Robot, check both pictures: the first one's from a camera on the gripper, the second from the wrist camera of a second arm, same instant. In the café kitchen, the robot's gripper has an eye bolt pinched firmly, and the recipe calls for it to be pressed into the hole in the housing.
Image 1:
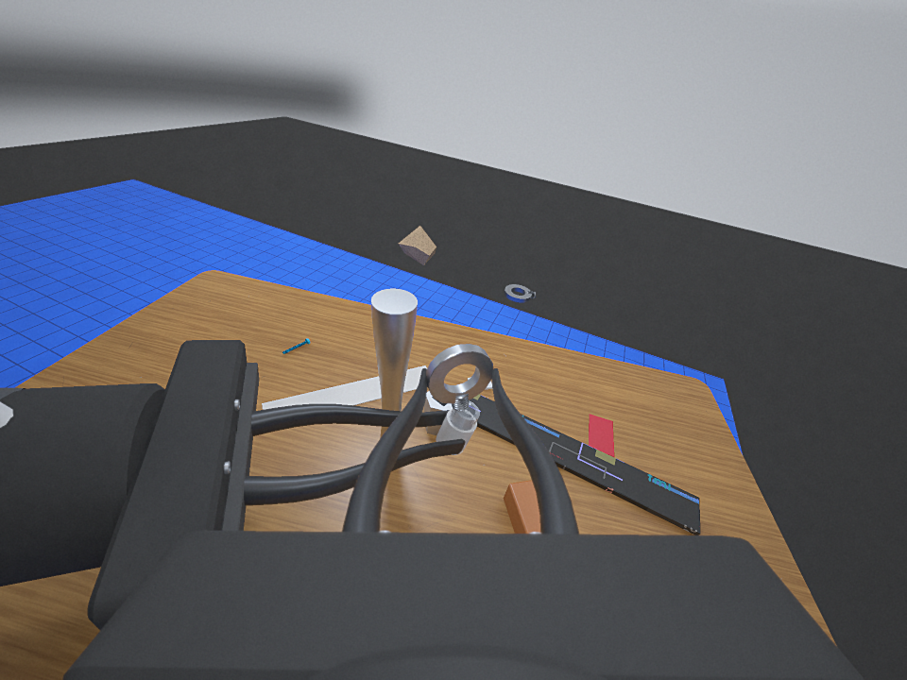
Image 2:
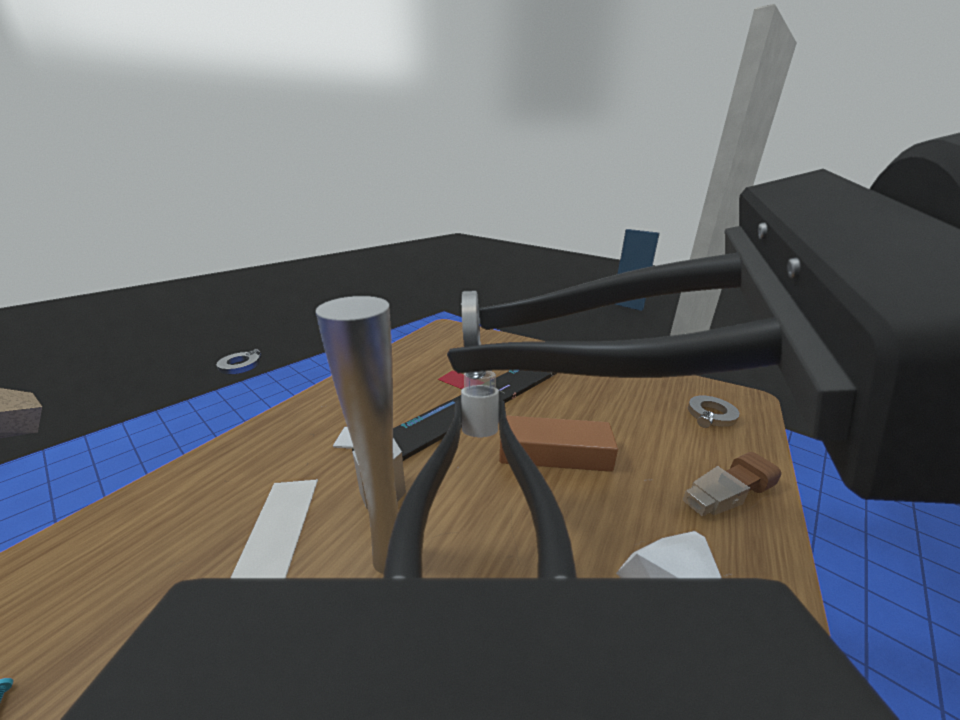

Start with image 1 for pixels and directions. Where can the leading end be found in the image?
(460, 405)
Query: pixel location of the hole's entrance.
(467, 409)
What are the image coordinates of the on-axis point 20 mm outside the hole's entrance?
(480, 383)
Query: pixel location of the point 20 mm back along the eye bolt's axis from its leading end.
(460, 378)
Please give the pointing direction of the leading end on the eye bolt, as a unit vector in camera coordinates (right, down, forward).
[0.01, 0.80, 0.61]
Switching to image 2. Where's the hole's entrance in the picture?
(479, 374)
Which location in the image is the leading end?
(475, 373)
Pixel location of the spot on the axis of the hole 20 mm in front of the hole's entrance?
(479, 333)
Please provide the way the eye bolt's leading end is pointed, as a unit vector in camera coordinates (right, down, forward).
[0.06, 0.83, 0.56]
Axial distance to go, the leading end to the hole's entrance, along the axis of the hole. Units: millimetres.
1.6 mm
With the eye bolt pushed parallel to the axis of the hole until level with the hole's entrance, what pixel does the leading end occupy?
(475, 376)
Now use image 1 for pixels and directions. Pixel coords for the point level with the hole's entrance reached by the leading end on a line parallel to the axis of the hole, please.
(459, 407)
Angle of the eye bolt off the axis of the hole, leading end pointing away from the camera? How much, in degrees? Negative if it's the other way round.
10
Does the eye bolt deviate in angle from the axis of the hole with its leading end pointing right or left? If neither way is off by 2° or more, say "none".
right
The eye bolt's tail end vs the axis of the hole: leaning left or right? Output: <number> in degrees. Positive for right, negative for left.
-17
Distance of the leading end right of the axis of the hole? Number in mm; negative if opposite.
-4.7
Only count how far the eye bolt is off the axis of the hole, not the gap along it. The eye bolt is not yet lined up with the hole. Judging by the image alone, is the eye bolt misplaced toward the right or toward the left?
Toward the left
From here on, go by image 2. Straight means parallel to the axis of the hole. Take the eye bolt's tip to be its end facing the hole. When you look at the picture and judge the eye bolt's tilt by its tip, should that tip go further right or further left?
The tip should go further left.
